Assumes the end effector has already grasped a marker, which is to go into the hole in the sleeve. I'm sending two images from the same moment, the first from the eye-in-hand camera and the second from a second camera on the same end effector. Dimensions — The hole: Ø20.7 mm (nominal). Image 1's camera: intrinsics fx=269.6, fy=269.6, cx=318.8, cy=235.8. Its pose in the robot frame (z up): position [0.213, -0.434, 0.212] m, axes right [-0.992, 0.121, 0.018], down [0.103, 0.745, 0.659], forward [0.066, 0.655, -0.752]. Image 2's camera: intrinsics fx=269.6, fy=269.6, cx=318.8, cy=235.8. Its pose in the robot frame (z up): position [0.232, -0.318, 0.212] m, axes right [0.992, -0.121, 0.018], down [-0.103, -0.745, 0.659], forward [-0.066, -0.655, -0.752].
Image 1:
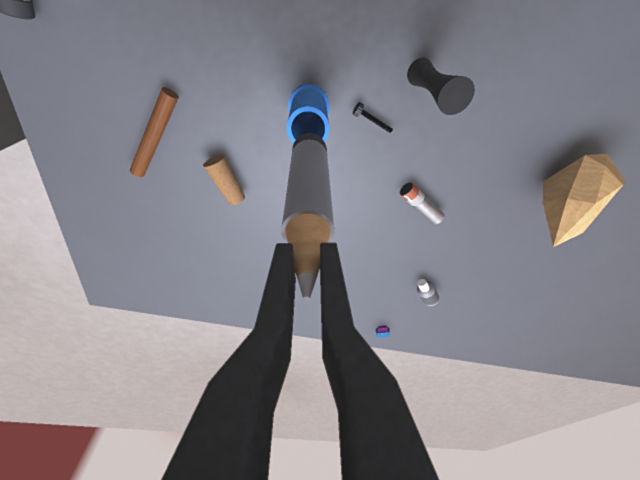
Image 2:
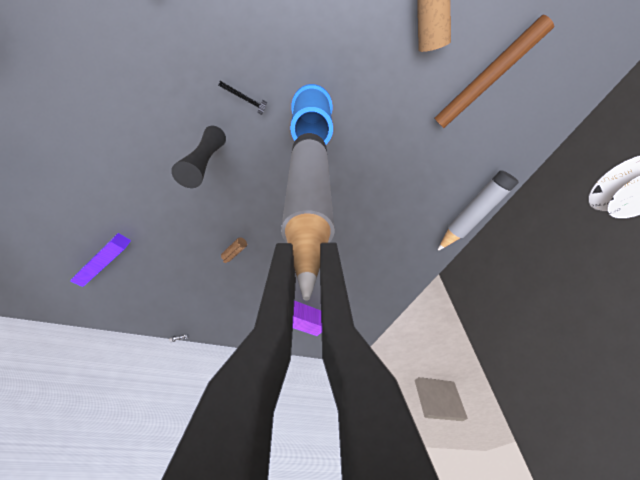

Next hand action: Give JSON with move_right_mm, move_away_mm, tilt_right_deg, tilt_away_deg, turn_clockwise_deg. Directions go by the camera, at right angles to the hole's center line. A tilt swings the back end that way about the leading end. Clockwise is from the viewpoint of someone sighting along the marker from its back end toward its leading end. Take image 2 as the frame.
{"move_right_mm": 1.1, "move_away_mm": 0.0, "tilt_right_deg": 0, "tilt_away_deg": 0, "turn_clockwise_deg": 0}
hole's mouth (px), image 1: (308, 129)
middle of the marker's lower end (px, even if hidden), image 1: (309, 149)
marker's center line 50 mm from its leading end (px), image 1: (308, 203)
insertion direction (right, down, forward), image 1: [-0.02, -0.66, 0.75]
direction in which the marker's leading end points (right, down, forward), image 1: [-0.02, -0.66, 0.75]
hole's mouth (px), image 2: (311, 129)
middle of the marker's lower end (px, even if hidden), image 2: (309, 149)
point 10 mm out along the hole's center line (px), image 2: (311, 135)
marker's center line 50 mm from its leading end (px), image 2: (308, 203)
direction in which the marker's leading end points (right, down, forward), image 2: [-0.02, -0.66, 0.75]
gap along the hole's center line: 29 mm
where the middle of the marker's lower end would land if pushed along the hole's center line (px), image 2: (309, 129)
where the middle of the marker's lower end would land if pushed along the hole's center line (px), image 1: (310, 129)
